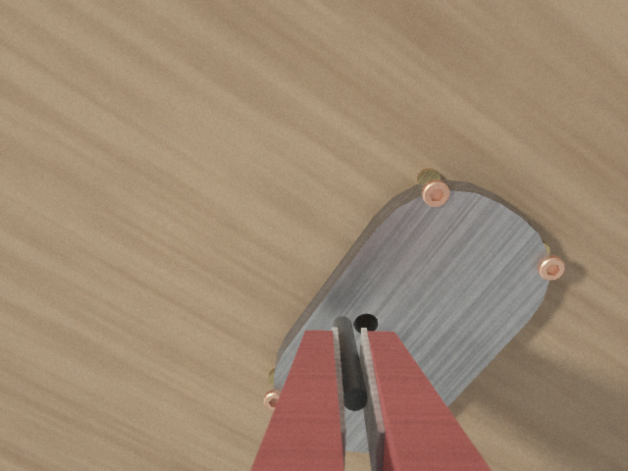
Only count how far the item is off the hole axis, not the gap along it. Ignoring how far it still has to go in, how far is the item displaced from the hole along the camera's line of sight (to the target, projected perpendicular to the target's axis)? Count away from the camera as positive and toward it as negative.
-3.4 mm
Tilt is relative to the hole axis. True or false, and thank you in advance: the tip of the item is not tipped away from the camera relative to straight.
False
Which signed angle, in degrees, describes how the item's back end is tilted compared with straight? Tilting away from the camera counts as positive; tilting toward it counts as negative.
-9°
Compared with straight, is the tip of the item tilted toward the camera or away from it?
The tip is tilted 9° away from the camera.
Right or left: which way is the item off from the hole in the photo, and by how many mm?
Left, 5.5 mm
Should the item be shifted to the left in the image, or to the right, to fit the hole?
It should be shifted to the right.
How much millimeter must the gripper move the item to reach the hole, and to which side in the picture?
5.5 mm to the right
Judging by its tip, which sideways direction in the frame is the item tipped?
Left
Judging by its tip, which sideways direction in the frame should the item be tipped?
Right
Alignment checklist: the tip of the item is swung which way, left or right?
left
